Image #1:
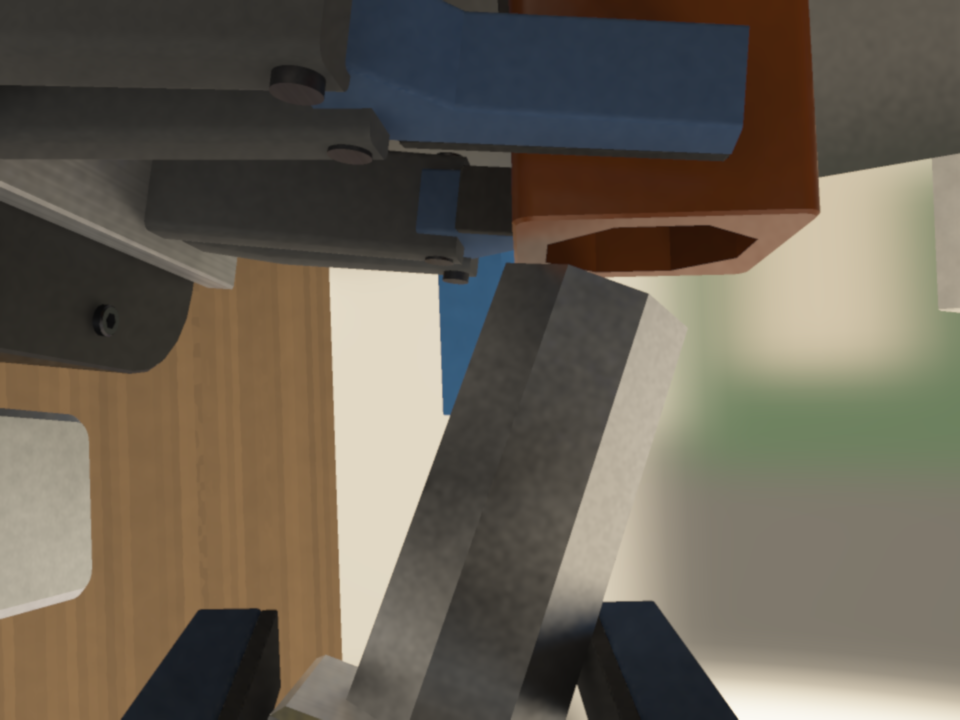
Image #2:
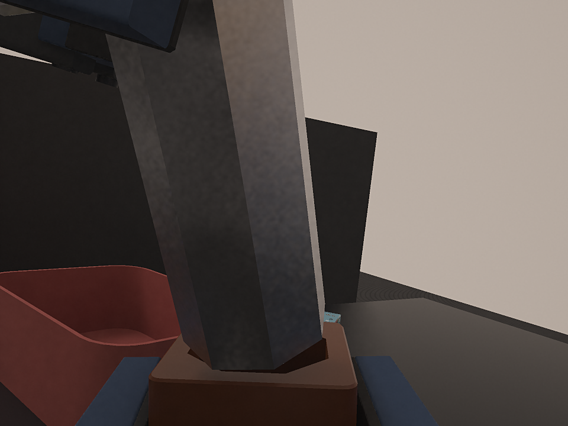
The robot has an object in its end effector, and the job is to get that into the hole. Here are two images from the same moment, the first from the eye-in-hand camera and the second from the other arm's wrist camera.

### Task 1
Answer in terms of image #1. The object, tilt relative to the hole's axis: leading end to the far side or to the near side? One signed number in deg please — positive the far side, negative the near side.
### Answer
+10
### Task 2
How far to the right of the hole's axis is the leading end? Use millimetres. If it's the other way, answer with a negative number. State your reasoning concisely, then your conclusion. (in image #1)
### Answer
Leading end at [589, 305], hole at [645, 251]
Gap along the axis ≈ 6.5 mm
Pushed straight in, it lands at [587, 252]
Its miss has a component of 58.2 px left
Scale that way ≈ 8.36 px/mm
Offset = 58.2 / 8.36 = 7.0 mm
Answer: -7.0
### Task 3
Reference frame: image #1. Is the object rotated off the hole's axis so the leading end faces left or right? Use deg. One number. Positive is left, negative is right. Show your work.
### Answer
Leading end at [589, 305]
30 mm back along its center line: [507, 544]
If it were straight, that would be at [595, 558]
The difference has a component of 84.0 px left
At about 8.68 px/mm, that's 84.0 / 8.68 = 9.7 mm
Its tail end leans asin(9.7 / 30) = 19° that way, so its leading end points right
Answer: -19
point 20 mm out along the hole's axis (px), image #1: [651, 416]
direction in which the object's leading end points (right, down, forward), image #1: [0.34, -0.92, 0.21]
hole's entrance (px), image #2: [259, 345]
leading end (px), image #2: [256, 321]
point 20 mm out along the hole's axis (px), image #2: [261, 235]
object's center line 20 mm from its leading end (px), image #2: [236, 212]
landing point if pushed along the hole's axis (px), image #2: [255, 360]
